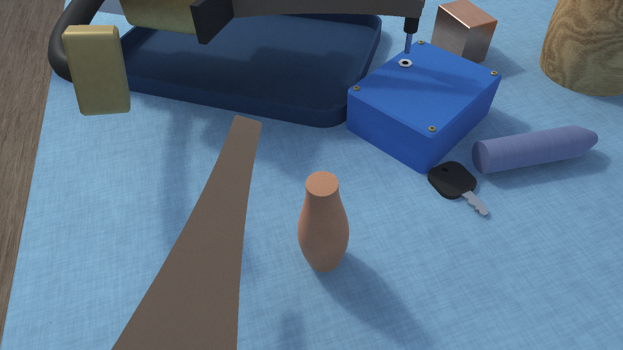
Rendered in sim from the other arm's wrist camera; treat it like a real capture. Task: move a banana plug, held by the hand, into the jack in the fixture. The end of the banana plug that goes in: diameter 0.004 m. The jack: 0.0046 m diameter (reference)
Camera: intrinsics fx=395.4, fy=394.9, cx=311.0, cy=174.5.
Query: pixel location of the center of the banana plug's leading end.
(406, 52)

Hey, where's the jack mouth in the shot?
(405, 62)

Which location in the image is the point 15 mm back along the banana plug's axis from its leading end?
(409, 33)

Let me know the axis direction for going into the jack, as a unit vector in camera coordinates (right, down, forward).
[0.04, 0.65, 0.76]

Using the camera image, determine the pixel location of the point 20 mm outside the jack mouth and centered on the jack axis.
(409, 37)

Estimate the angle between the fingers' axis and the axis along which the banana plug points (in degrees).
89.5

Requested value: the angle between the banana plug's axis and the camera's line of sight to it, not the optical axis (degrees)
54.7

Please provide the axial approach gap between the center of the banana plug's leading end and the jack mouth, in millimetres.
8

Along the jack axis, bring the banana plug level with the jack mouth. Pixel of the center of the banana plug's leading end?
(405, 62)

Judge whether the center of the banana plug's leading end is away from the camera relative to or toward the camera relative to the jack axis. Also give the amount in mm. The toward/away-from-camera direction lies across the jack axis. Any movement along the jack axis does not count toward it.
0 mm
